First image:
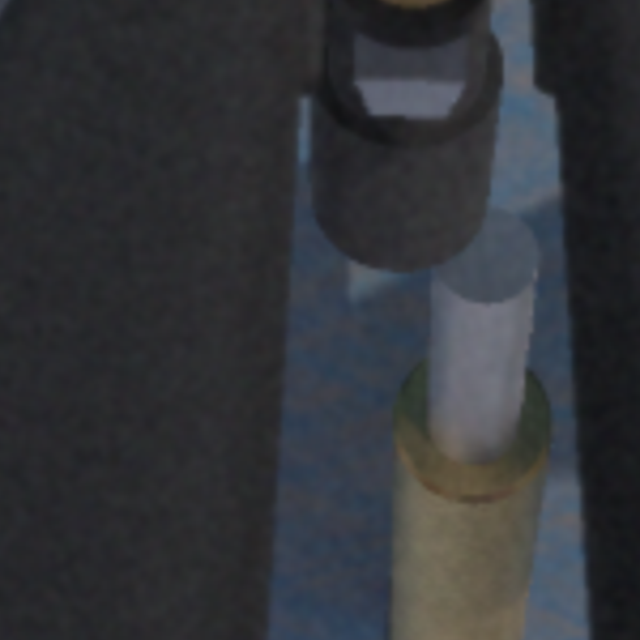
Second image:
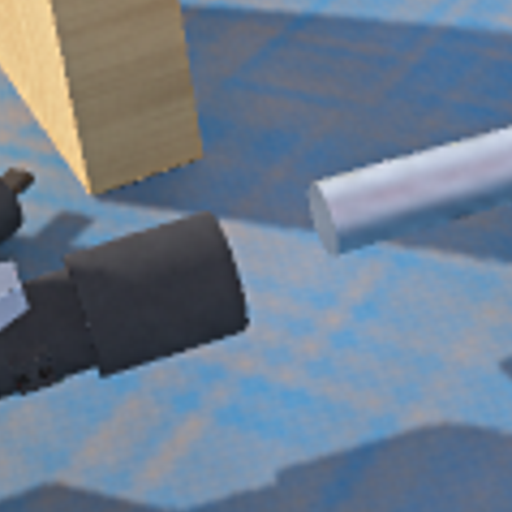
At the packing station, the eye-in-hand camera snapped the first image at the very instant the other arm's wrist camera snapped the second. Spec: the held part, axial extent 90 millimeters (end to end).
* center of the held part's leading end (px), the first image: (399, 192)
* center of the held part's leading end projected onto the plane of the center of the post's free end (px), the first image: (398, 279)
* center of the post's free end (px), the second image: (322, 219)
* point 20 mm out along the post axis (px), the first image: (496, 118)
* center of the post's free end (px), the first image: (486, 253)
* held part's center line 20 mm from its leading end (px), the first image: (409, 29)

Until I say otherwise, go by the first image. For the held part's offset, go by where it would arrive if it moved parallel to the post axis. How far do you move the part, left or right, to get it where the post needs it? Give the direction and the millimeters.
7.0 mm right

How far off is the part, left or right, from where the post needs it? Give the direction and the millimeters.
7.0 mm left

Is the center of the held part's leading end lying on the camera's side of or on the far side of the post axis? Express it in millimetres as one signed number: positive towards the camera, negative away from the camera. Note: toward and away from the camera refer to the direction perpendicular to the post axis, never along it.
2.6
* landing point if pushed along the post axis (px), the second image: (344, 234)
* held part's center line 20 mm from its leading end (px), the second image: (46, 328)
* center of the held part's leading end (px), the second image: (228, 270)
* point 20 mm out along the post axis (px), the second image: (153, 271)

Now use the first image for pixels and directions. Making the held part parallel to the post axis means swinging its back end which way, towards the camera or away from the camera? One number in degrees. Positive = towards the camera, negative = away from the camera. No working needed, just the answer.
1.8
